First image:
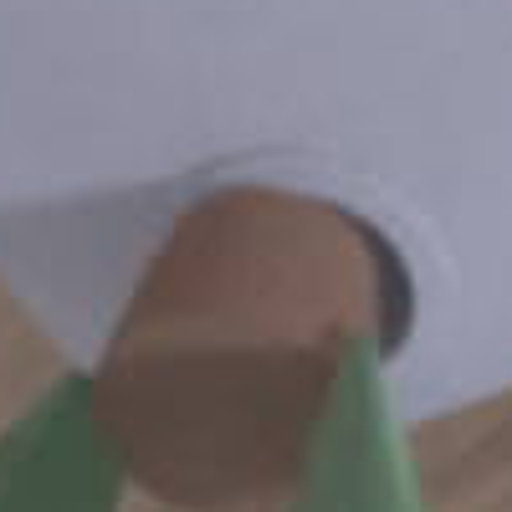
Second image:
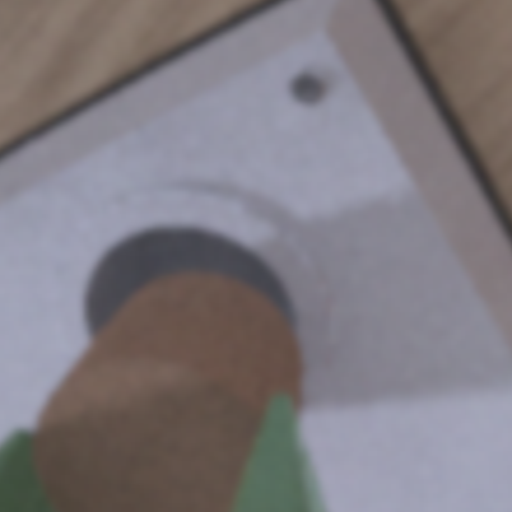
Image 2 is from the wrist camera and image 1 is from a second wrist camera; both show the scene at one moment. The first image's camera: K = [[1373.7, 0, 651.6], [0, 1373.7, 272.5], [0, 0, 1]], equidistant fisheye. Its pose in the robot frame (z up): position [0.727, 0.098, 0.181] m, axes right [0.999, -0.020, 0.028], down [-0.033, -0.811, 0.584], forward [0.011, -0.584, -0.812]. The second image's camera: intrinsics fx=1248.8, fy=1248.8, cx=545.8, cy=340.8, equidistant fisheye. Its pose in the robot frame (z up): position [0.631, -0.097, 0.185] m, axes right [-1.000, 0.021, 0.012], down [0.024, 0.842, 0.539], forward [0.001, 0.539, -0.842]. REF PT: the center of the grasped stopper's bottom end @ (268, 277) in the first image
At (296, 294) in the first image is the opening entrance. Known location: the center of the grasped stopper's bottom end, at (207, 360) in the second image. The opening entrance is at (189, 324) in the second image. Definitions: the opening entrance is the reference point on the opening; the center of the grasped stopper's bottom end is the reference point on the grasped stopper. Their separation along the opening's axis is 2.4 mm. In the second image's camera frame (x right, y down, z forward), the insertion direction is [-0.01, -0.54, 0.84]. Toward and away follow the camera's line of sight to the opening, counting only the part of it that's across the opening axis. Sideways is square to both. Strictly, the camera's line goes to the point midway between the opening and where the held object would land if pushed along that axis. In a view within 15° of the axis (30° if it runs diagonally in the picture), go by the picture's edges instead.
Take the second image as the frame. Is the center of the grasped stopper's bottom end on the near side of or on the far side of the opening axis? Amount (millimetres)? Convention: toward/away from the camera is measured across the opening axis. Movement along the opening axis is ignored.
Far side, 3.0 mm

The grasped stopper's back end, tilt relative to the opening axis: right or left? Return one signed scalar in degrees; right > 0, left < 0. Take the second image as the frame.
-2

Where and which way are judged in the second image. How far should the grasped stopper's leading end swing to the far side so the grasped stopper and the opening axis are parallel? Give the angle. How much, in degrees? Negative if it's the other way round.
-2

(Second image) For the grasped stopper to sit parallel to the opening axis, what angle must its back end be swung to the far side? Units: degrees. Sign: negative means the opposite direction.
2
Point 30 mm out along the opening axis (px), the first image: (251, 450)
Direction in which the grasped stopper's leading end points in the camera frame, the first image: [-0.04, -0.62, 0.78]
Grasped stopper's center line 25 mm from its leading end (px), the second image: (162, 462)
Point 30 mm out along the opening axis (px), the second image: (136, 453)
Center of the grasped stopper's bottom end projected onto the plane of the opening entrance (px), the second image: (210, 351)
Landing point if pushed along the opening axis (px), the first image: (272, 266)

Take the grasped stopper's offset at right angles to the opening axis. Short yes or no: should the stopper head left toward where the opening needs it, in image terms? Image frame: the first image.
No

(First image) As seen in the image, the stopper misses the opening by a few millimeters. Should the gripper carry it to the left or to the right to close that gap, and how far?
To the right, 4.1 mm
